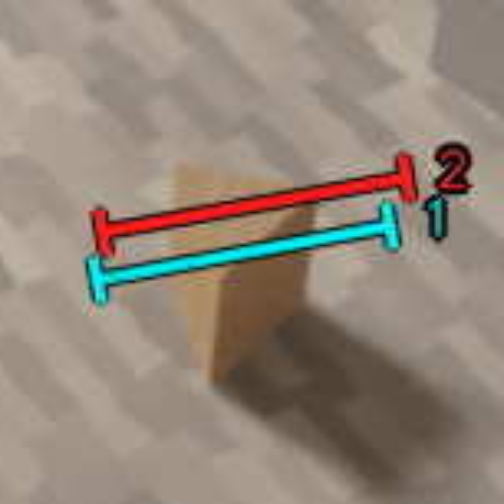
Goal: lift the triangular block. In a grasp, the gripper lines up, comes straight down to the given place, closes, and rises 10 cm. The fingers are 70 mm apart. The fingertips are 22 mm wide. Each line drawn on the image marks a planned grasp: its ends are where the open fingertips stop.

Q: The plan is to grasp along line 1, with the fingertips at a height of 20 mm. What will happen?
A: It's held firmly, and lifts cleanly.
